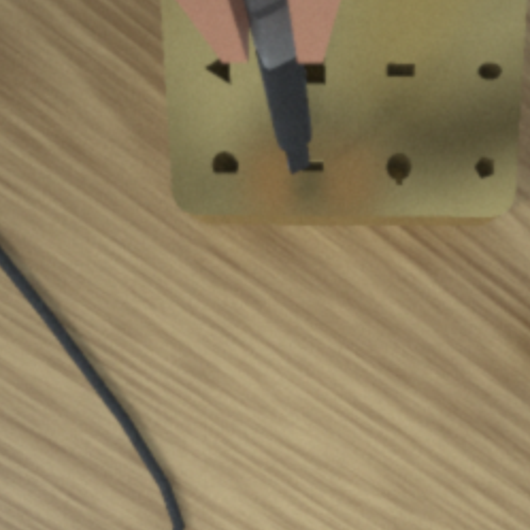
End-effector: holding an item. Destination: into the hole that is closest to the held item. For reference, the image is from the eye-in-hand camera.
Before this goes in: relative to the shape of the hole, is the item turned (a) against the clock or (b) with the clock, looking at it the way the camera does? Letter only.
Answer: a
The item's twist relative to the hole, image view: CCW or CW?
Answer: CCW
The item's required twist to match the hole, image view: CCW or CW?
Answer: CW
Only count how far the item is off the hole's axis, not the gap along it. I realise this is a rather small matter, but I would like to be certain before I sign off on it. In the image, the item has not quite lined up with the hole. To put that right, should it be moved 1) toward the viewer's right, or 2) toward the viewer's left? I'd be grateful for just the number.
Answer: 1
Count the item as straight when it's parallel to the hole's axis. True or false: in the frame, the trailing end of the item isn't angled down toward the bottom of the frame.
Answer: True
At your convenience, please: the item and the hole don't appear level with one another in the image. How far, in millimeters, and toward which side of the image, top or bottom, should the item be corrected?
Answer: Toward the top, 3.0 mm
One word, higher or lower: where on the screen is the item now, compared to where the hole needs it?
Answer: lower
